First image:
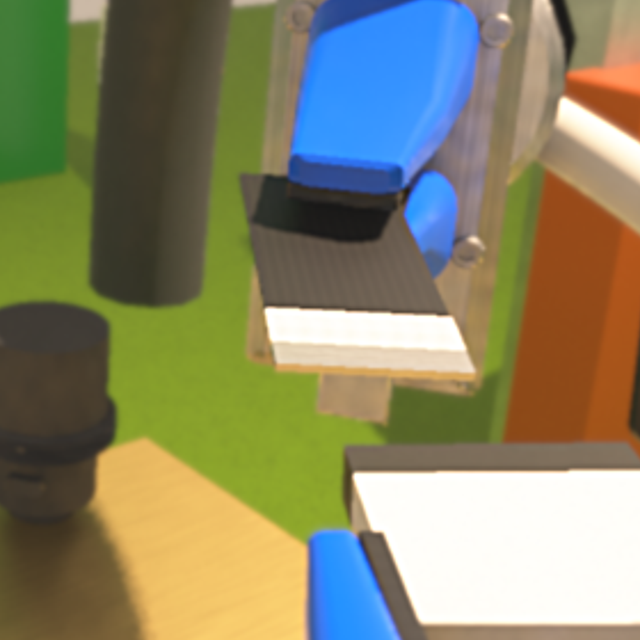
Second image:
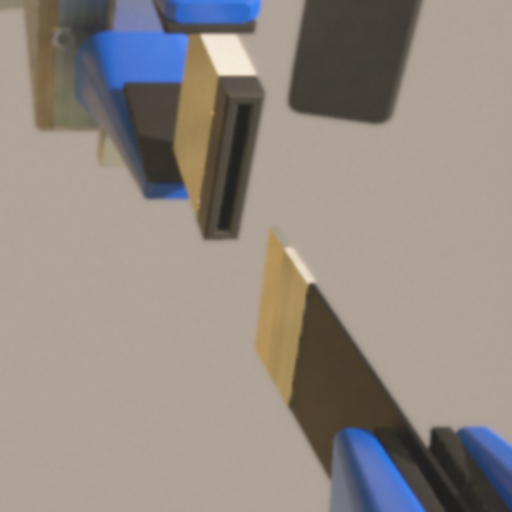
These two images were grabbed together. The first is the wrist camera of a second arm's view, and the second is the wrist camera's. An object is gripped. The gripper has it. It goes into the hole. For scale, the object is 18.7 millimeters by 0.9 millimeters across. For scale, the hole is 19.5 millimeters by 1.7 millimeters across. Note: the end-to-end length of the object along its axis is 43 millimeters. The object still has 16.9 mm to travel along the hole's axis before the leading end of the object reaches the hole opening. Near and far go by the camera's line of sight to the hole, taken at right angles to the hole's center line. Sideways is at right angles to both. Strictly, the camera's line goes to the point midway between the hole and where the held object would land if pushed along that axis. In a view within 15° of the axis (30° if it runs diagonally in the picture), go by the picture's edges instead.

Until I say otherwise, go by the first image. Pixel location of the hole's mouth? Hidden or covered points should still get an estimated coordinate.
(481, 467)
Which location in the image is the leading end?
(375, 371)
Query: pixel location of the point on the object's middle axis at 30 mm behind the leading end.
(329, 227)
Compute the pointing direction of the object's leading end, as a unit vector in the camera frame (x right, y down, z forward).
[-0.04, 0.46, -0.89]
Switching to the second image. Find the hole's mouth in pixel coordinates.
(233, 172)
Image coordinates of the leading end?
(265, 289)
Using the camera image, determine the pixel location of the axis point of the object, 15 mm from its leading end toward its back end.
(321, 381)
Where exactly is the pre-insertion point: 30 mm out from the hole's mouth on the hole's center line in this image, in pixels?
(298, 332)
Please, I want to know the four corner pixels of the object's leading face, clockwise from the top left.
(269, 226), (277, 225), (261, 347), (254, 348)
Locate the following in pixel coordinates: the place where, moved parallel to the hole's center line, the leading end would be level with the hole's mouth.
(233, 206)
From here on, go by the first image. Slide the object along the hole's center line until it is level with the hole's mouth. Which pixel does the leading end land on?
(414, 460)
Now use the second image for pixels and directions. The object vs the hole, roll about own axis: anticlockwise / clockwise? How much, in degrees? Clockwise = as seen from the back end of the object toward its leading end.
anticlockwise, 4°
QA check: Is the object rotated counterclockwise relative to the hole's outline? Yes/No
Yes
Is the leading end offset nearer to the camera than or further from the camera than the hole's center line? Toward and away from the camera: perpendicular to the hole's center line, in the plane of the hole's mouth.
further
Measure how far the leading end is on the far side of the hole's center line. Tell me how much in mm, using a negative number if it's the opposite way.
5.2
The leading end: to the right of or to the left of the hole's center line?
left
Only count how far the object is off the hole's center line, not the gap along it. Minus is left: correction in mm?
1.6 mm
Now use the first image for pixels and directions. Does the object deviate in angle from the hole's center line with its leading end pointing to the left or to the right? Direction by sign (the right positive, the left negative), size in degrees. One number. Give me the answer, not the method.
-4
